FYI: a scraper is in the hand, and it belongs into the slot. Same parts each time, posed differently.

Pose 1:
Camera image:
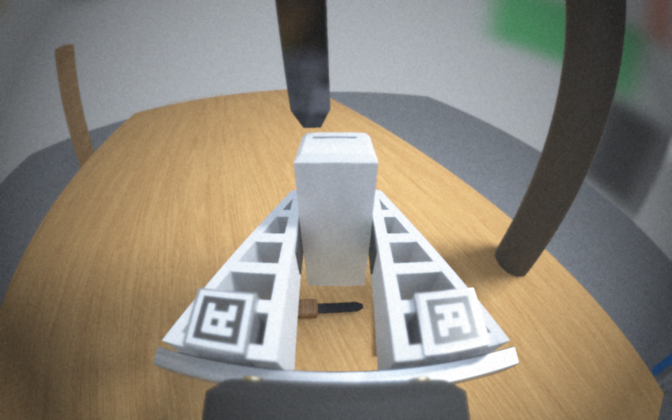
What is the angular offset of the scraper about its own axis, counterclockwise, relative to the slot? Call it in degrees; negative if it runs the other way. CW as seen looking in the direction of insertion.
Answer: -1
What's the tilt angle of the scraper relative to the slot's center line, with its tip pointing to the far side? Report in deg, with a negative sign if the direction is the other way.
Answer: 19
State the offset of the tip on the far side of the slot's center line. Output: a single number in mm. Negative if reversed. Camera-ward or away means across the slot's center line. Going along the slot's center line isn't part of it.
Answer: 7.2
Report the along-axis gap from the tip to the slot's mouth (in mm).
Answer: 1.1 mm

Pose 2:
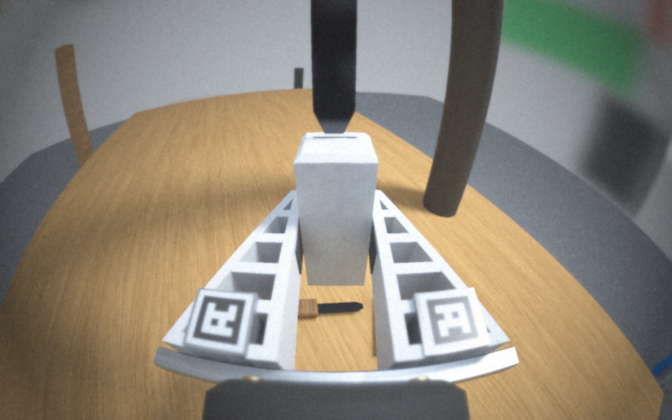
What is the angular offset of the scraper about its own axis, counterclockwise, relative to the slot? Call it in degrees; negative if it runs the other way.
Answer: 0
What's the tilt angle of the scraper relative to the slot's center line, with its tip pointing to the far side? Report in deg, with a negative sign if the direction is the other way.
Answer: 0
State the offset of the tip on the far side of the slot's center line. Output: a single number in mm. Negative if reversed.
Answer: 0.0
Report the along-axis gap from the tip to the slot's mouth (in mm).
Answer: 1.1 mm

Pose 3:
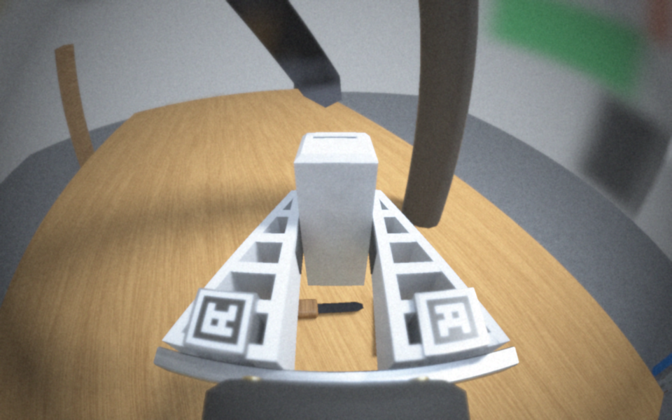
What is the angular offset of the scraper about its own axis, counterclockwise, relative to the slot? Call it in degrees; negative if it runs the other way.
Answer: 0
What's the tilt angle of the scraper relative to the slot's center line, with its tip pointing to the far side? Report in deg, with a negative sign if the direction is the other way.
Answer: 19
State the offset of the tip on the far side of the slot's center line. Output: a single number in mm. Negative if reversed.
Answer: 4.8
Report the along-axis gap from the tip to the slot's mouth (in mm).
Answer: 10.4 mm

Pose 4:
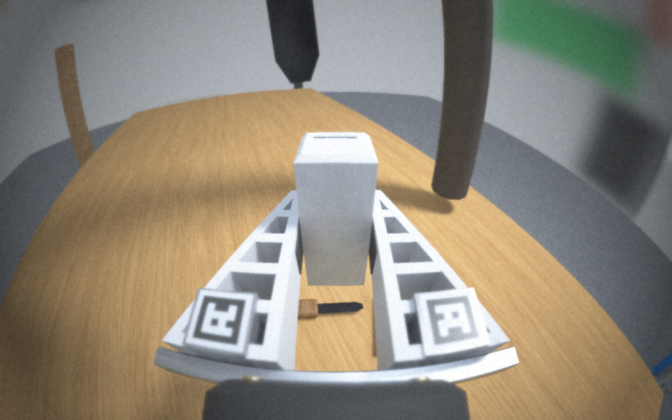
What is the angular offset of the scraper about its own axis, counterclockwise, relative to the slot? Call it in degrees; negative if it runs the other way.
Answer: 0
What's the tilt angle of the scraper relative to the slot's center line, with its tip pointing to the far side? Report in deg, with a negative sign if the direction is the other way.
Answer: 1
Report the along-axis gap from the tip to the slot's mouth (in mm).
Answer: 18.6 mm
